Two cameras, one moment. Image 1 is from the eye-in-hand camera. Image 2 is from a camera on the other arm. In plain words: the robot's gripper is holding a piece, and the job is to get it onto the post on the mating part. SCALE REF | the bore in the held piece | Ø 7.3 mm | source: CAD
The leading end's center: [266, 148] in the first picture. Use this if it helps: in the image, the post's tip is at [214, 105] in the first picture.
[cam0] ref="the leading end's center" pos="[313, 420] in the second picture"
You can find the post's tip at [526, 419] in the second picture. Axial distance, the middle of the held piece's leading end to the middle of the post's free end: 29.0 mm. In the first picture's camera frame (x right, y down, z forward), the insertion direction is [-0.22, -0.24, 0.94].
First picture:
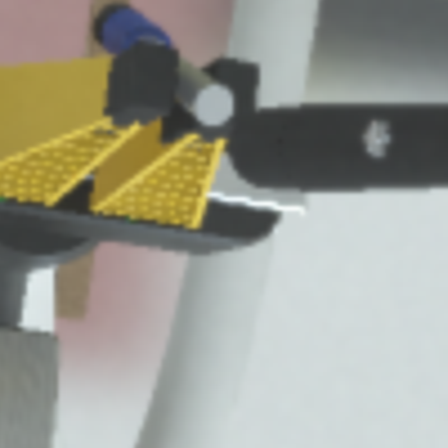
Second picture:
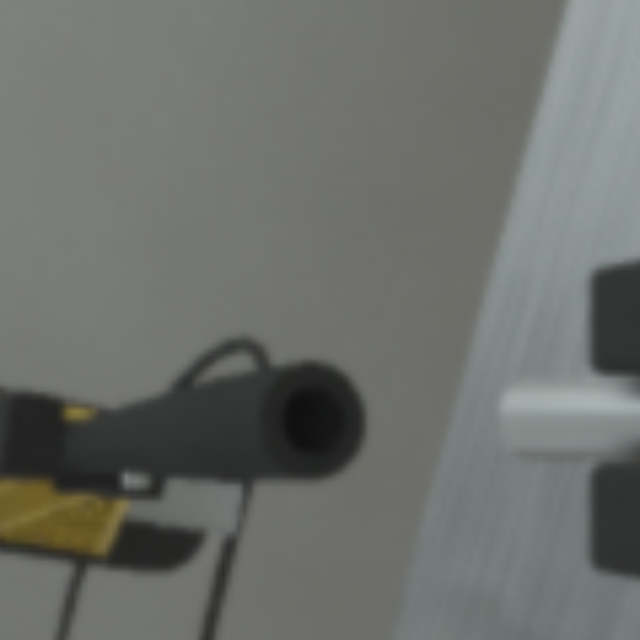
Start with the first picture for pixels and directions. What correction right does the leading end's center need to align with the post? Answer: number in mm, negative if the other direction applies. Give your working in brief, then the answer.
Leading end at [266, 148], post at [214, 105]
Gap along the axis ≈ 29.0 mm
Pushed straight on, it lands at [213, 105]
Its miss has a component of 0.6 px left
Scale that way ≈ 5.59 px/mm
Offset = 0.6 / 5.59 = 0.1 mm
Answer: 0.1
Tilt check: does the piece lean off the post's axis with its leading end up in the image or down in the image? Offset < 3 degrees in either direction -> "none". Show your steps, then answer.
Leading end at [266, 148]
50 mm back along its center line: [403, 146]
If it were straight, that would be at [399, 255]
The difference has a component of 104.8 px up in the image
At about 8.17 px/mm, that's 104.8 / 8.17 = 12.8 mm
Its rear end leans asin(12.8 / 50) = 15° that way, so its leading end points down in the image
Answer: Down
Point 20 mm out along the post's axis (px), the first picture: [249, 133]
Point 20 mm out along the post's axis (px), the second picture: [373, 419]
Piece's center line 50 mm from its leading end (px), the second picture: [148, 438]
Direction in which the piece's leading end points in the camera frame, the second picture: [0.37, -0.05, -0.93]
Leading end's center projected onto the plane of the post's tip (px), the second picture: [526, 420]
